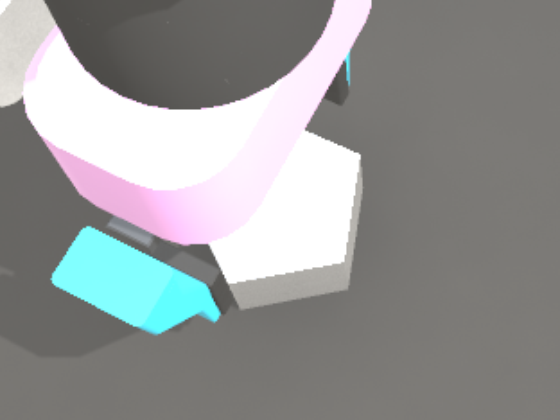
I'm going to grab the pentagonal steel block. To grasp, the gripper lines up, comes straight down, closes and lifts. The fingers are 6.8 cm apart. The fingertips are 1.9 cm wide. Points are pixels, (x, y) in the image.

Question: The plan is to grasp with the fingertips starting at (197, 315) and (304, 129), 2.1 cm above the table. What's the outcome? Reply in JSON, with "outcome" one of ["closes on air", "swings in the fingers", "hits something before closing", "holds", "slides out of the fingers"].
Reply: {"outcome": "holds"}
